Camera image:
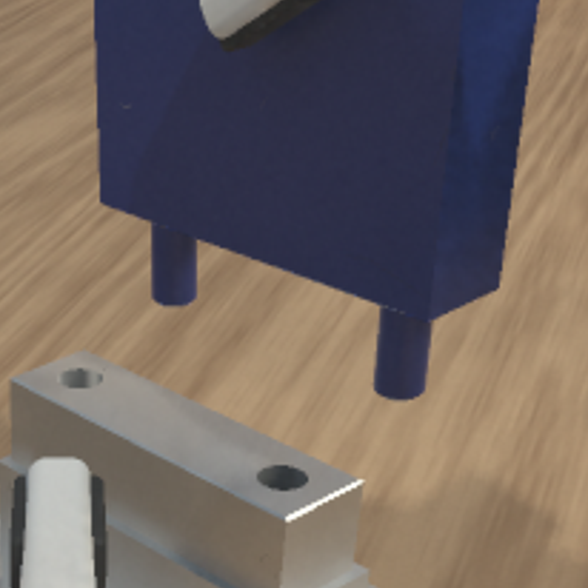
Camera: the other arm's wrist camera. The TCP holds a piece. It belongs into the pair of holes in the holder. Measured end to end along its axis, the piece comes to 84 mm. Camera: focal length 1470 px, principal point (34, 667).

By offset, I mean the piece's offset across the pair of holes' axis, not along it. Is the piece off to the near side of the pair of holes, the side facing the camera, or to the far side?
near
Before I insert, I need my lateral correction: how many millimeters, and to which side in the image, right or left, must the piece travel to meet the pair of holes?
16 mm, left
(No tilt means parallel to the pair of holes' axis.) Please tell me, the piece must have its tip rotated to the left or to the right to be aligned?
To the left.
